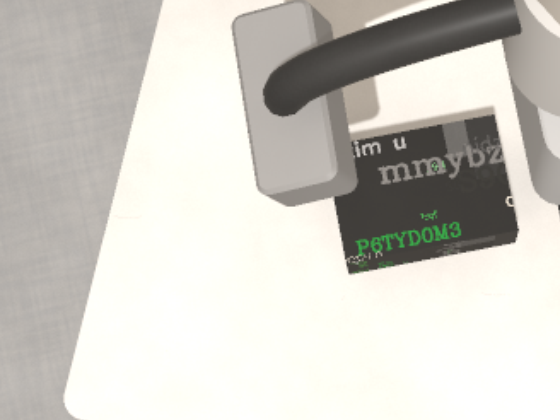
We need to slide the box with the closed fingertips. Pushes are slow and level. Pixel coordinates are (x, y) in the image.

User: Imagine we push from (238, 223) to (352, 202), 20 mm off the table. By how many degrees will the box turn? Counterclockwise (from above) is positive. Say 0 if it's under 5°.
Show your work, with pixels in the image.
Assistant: In the image, it goes mostly right.
The center of mass is at (420, 195). Projected to the push's height, it's at (420, 190).
The push's line passes through the center of mass.
Pushing right, through the center of mass, slides it with almost no turn.
Answer: 0
